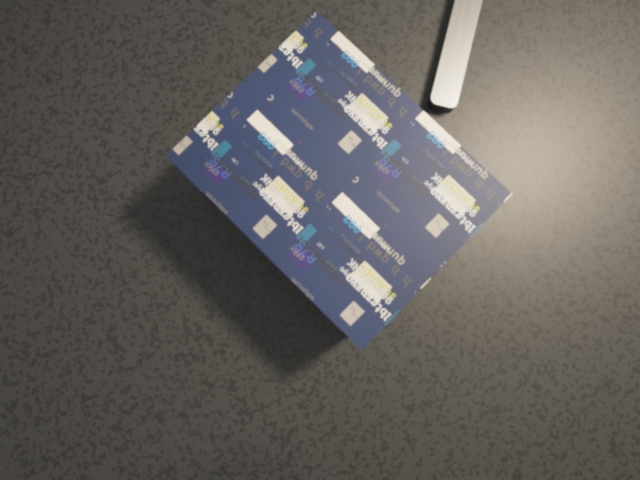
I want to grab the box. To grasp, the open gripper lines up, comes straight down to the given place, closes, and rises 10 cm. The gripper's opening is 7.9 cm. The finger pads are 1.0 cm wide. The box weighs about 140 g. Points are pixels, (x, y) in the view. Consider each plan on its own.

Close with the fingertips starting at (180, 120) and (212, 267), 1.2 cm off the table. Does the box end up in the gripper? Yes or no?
No

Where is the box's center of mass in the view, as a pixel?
(336, 188)

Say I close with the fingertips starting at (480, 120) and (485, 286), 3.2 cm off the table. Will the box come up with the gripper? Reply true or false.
false
